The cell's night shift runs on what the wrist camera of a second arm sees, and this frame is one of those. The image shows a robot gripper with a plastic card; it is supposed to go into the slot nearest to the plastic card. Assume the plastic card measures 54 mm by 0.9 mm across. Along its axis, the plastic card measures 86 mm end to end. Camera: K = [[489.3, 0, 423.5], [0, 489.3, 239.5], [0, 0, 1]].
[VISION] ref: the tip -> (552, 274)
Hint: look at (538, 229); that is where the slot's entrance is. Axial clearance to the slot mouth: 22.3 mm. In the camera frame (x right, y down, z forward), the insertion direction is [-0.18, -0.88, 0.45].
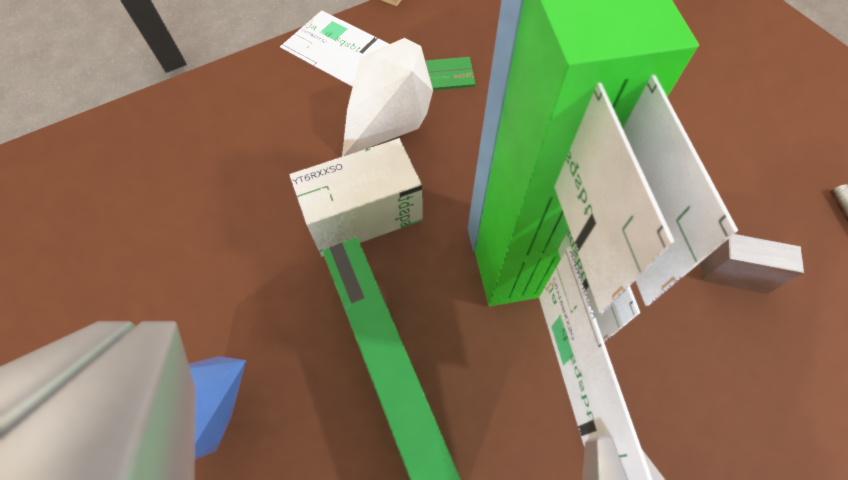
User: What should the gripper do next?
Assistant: It's lined up and straight, so push it straight in.
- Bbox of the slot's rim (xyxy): [526, 198, 552, 254]
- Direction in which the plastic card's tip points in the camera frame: [-0.18, -0.88, 0.45]
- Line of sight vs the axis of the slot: 65°
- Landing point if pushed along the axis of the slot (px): (538, 229)
